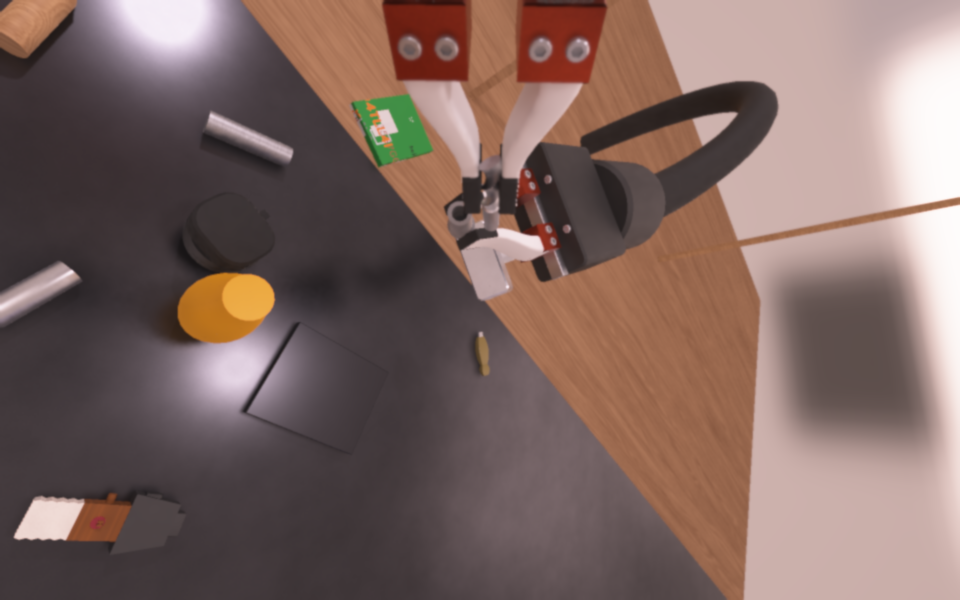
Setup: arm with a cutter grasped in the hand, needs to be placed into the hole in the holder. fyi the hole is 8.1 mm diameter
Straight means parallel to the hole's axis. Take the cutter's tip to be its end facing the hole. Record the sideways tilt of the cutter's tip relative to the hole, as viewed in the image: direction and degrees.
Right, 3°

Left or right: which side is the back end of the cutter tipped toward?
Left

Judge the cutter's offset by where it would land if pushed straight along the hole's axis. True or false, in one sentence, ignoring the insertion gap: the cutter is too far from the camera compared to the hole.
False, it is not too far from the camera.

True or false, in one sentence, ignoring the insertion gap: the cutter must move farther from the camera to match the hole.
True, it must move farther from the camera.

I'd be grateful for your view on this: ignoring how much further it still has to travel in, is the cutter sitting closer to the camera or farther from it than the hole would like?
closer

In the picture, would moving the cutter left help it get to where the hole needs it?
Yes
